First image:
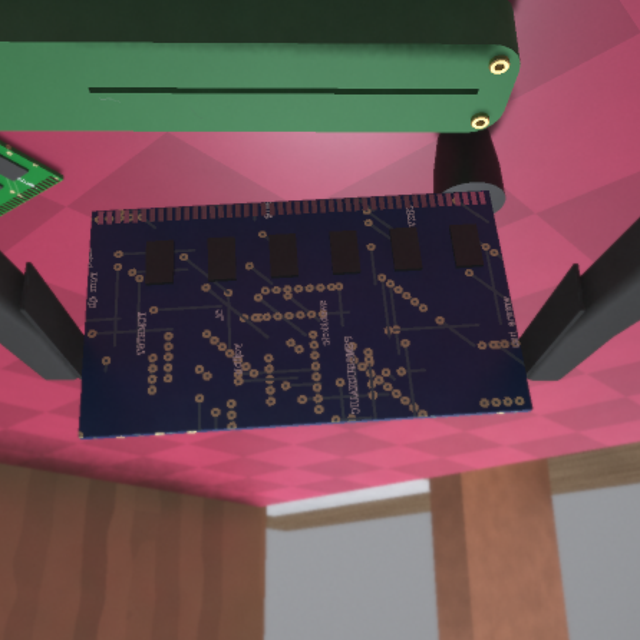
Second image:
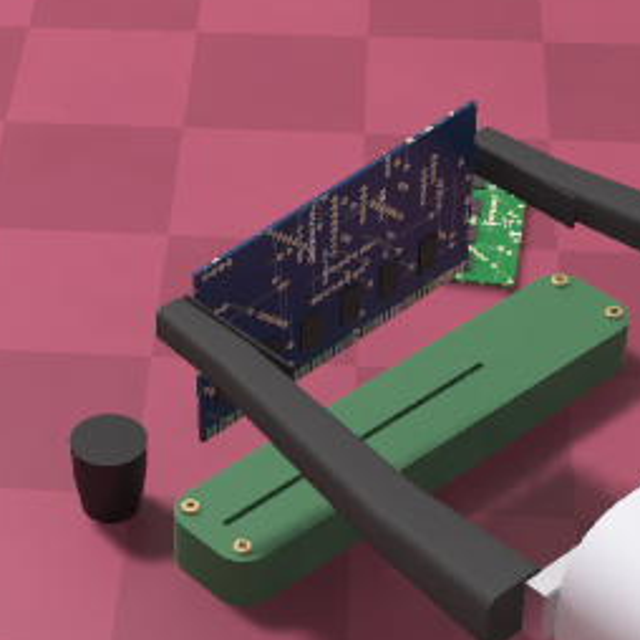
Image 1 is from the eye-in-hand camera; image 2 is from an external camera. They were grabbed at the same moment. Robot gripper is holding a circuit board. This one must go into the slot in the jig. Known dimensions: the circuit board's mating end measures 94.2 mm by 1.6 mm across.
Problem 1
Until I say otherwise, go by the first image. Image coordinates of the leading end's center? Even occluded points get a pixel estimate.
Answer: [292, 202]
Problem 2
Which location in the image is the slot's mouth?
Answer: [283, 91]
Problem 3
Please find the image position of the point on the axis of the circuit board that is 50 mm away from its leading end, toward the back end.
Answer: [306, 398]
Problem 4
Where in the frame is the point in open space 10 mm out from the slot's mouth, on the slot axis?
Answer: [283, 124]
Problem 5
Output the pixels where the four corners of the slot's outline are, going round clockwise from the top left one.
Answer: [96, 87], [470, 88], [468, 94], [98, 93]
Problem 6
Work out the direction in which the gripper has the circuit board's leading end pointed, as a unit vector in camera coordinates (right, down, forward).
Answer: [-0.07, -0.92, 0.40]
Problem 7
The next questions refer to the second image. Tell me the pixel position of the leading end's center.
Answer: [337, 351]
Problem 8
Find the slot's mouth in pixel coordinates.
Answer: [357, 441]
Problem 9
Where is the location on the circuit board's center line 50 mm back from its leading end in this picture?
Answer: [339, 202]
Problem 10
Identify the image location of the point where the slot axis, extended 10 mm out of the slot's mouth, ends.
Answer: [358, 412]
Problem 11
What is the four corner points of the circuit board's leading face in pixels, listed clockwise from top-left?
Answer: [206, 435], [456, 270], [461, 273], [210, 439]
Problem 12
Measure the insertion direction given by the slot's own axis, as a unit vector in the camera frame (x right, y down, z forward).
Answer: [0.05, 0.80, 0.60]
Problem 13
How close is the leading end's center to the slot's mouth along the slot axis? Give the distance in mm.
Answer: 27.4 mm
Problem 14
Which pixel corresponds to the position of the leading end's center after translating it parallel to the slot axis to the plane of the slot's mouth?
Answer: [334, 432]
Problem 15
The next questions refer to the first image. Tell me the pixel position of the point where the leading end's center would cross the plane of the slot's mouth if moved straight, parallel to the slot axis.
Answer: [293, 109]
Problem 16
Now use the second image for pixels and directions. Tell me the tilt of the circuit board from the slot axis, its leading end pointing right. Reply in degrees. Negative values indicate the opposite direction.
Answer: 1
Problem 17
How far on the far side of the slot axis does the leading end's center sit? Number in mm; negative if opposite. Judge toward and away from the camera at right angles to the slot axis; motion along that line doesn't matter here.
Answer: 2.9
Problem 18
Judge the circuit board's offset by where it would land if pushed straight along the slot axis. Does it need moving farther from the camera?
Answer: No.
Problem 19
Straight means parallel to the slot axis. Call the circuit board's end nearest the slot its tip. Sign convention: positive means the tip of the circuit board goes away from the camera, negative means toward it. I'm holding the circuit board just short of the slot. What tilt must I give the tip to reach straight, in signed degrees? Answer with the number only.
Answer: -4
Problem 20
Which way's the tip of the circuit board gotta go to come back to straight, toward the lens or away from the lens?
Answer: Toward
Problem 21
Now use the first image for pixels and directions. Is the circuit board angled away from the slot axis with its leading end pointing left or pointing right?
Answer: Left
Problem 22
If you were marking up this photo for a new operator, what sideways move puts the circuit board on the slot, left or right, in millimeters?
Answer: Left, 2.3 mm
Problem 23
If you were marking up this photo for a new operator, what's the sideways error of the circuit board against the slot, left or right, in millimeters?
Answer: Right, 2.3 mm
